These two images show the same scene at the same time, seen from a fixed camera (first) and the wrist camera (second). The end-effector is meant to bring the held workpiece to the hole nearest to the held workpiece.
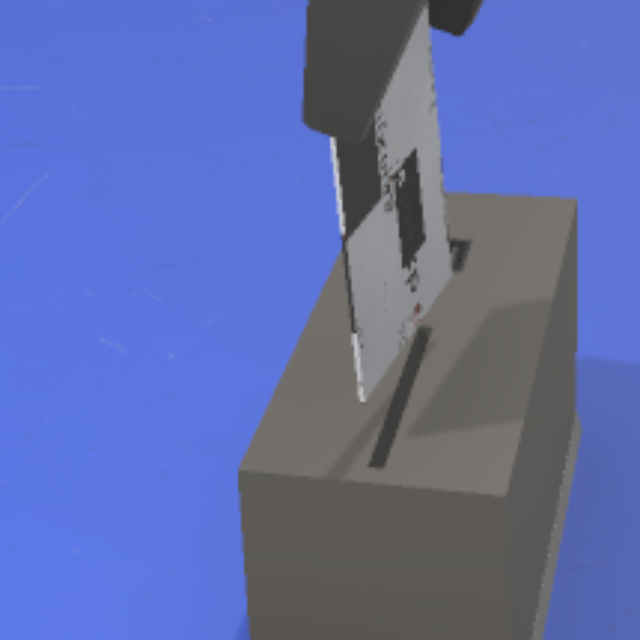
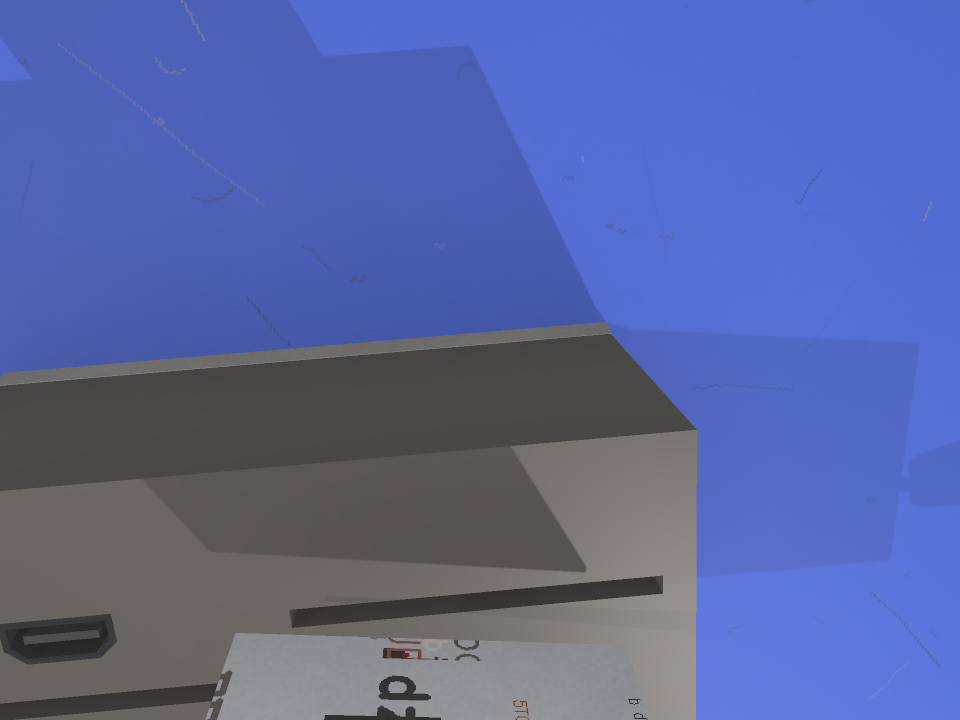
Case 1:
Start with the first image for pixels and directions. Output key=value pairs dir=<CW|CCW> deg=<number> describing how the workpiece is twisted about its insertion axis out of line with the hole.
dir=CW deg=9
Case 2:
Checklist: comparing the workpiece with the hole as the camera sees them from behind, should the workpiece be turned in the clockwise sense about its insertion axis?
No
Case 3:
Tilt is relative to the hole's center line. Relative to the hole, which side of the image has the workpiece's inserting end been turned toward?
Right
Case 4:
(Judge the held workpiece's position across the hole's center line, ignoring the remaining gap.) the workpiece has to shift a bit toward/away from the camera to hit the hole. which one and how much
toward, 6.4 mm
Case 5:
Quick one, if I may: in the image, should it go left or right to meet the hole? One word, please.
left
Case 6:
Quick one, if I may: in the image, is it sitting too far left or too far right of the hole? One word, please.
right
